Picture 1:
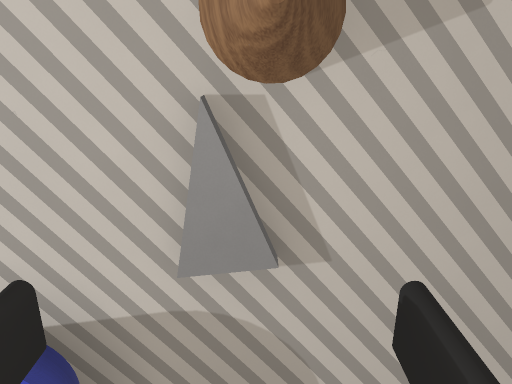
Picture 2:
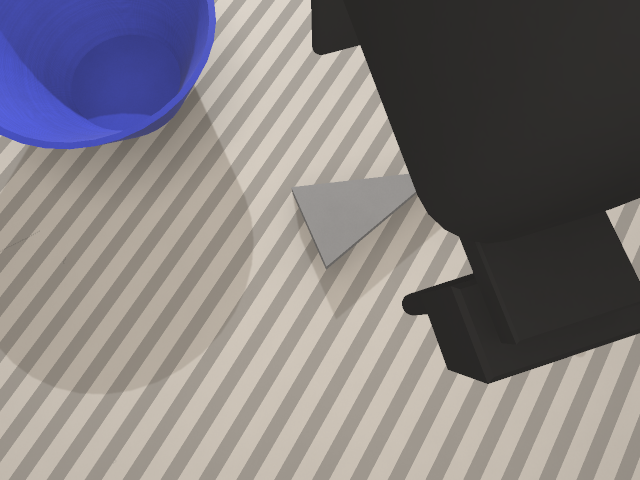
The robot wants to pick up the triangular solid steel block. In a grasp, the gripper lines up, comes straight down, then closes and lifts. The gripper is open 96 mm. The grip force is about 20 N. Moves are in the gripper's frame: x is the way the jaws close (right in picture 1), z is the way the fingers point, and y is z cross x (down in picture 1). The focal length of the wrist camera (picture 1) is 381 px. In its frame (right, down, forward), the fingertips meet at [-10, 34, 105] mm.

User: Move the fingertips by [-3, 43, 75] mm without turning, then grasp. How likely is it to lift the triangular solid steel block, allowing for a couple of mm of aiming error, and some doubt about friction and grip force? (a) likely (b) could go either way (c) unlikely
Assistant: c

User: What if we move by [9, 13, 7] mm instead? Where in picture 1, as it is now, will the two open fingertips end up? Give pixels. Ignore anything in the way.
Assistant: [93, 338] and [410, 338]

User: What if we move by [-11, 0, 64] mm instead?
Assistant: [96, 222] and [317, 222]

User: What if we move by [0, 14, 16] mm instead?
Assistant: [77, 318] and [371, 319]

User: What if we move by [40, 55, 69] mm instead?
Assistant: [219, 321] and [414, 322]
